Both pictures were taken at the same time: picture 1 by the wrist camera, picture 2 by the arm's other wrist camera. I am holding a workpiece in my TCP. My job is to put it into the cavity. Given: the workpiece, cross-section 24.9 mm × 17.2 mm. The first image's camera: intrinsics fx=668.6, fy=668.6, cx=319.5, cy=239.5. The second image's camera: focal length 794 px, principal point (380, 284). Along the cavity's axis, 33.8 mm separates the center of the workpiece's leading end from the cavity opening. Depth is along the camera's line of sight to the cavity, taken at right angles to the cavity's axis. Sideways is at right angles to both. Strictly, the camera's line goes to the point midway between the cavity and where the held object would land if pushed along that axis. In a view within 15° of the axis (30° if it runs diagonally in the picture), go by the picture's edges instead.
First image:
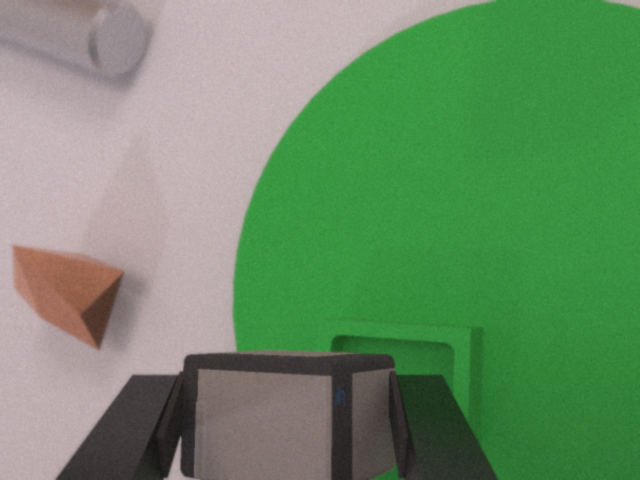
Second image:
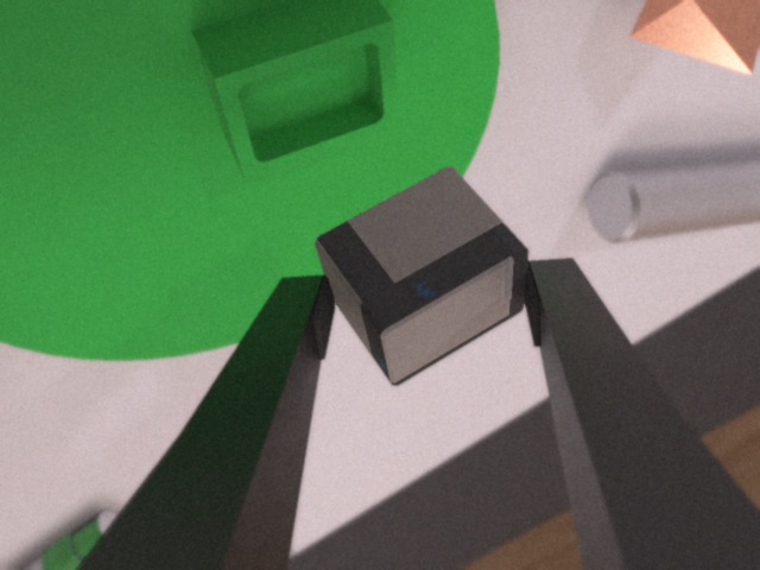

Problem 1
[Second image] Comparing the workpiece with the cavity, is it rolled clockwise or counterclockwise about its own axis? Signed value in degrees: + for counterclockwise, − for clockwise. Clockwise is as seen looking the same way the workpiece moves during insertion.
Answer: 3

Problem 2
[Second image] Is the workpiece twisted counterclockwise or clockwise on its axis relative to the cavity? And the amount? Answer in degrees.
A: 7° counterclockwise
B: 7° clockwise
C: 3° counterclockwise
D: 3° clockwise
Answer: C

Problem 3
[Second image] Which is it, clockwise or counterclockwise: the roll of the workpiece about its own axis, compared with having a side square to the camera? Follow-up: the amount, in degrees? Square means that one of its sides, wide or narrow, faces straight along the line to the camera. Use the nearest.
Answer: Clockwise, 17°

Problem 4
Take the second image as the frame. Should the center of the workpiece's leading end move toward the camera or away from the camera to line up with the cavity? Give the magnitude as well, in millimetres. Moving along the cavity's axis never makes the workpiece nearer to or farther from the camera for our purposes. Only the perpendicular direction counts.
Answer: Away, 0.2 mm
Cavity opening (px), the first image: (388, 384)
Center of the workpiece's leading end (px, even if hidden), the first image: (324, 406)
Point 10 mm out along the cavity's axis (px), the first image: (373, 389)
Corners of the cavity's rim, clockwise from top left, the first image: (331, 334), (454, 342), (451, 440), (327, 424)
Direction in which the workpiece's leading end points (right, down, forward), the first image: [0.51, 0.11, 0.85]
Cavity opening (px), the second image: (315, 105)
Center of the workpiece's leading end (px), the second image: (388, 232)
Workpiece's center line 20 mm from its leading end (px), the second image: (459, 321)
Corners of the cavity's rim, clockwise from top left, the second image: (235, 87), (378, 40), (384, 120), (257, 165)
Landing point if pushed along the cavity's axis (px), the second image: (315, 104)
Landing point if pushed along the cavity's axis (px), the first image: (388, 385)

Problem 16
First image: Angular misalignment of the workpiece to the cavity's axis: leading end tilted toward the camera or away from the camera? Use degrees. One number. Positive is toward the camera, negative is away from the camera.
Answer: 7

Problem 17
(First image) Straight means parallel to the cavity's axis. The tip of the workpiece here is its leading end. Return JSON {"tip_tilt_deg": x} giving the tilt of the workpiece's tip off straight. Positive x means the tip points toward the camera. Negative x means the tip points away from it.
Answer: {"tip_tilt_deg": 7}
